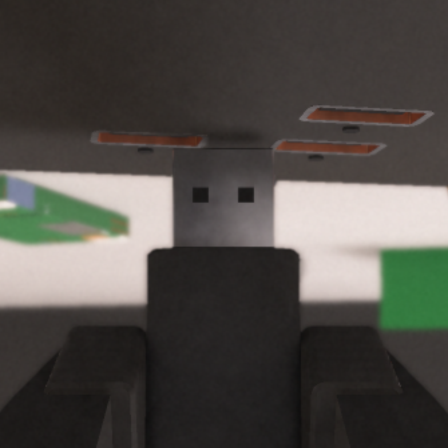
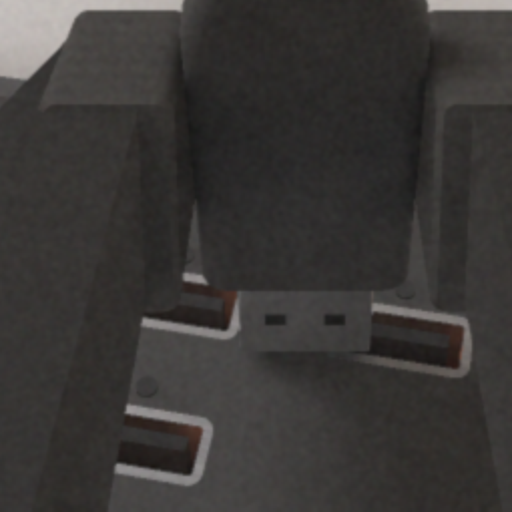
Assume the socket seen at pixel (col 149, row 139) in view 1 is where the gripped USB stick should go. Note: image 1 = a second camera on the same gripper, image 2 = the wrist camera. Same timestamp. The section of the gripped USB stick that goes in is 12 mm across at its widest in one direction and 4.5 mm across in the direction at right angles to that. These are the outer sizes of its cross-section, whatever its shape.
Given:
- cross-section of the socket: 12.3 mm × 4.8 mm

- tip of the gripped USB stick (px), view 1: [223, 151]
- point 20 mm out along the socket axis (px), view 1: [148, 304]
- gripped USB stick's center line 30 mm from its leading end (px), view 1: [223, 403]
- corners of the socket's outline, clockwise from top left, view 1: [99, 131], [203, 136], [197, 146], [97, 141]
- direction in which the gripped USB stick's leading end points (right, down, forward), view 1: [0.00, -1.00, 0.08]
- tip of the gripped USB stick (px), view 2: [305, 331]
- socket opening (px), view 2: [398, 337]
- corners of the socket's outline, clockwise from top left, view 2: [338, 305], [465, 325], [460, 370], [330, 349]
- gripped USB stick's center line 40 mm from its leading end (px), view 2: [305, 45]
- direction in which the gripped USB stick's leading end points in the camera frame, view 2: [0.00, 0.71, 0.71]
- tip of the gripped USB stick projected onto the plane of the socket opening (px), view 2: [305, 340]
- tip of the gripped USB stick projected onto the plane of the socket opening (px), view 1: [223, 138]

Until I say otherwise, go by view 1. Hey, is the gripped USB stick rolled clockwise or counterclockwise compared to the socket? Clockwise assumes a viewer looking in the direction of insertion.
counterclockwise

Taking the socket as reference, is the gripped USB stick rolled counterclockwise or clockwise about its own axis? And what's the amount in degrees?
counterclockwise, 10 degrees

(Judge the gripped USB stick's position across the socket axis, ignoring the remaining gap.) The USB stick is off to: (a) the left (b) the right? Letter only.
b

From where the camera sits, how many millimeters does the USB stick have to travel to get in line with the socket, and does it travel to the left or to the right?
8.8 mm, to the left
